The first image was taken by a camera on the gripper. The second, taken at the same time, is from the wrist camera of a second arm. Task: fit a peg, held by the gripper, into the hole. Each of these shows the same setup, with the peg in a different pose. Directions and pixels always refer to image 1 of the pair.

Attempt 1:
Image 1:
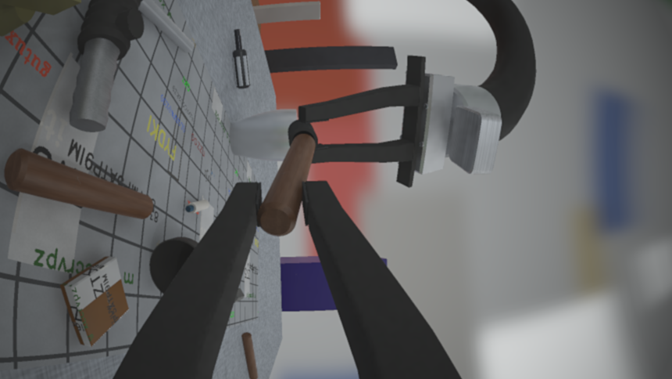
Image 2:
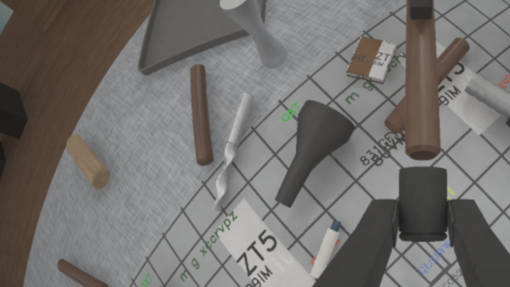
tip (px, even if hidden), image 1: (304, 144)
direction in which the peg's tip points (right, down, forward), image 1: [0.18, -0.45, 0.88]
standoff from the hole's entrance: 6 mm

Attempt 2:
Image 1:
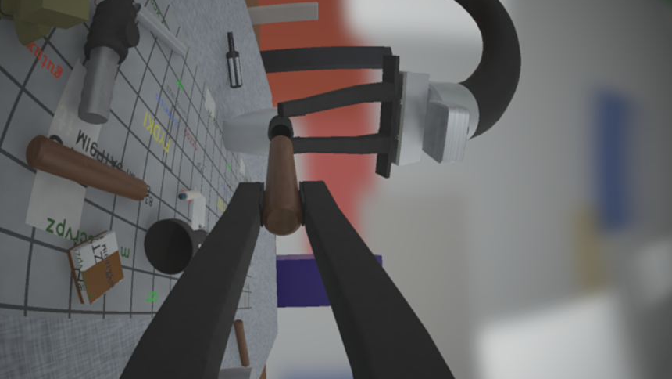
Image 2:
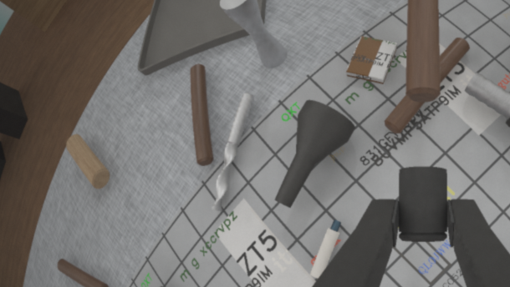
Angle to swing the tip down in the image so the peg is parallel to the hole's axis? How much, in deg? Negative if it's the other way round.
0
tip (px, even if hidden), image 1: (280, 145)
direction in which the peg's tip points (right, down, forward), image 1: [-0.01, -0.44, 0.90]
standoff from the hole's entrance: 30 mm

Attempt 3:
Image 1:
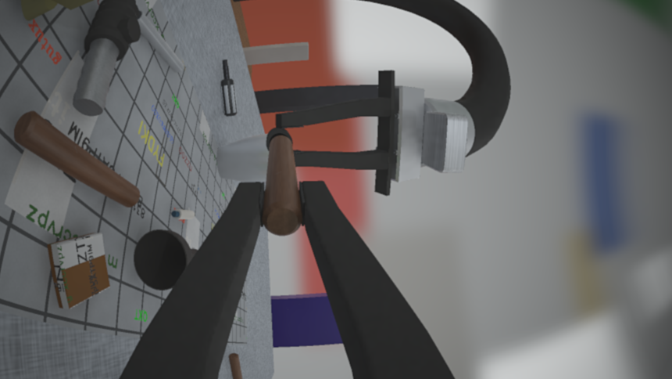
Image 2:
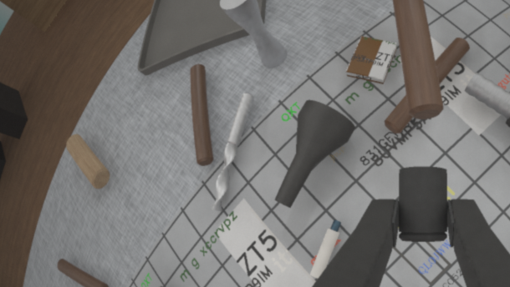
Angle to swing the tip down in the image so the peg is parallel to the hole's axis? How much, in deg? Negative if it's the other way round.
8
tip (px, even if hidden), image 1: (280, 145)
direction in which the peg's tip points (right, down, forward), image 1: [-0.01, -0.44, 0.90]
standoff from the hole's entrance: 22 mm
